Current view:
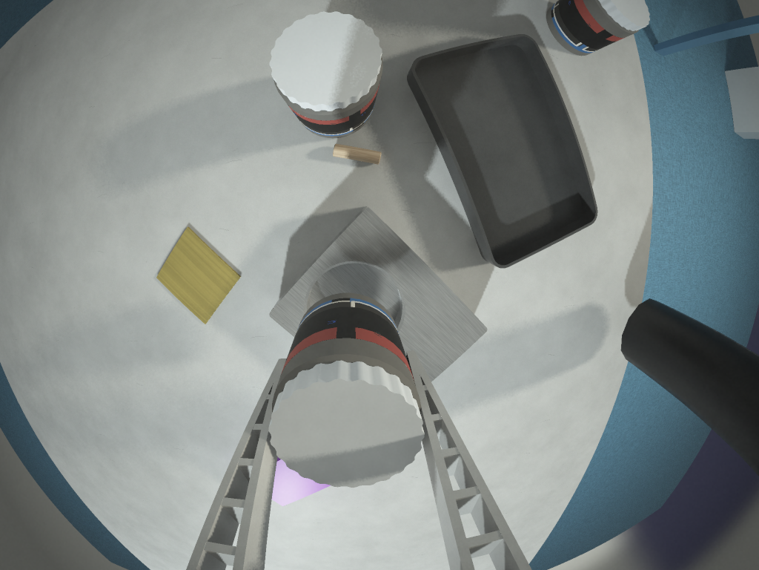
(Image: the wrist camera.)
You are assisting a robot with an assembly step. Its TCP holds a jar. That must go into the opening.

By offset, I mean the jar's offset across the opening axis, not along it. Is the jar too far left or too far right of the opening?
left

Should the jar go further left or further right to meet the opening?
right

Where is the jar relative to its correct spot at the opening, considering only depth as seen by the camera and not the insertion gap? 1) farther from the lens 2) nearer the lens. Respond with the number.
1

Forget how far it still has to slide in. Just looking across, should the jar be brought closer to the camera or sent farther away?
closer

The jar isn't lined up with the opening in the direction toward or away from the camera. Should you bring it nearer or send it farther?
Nearer
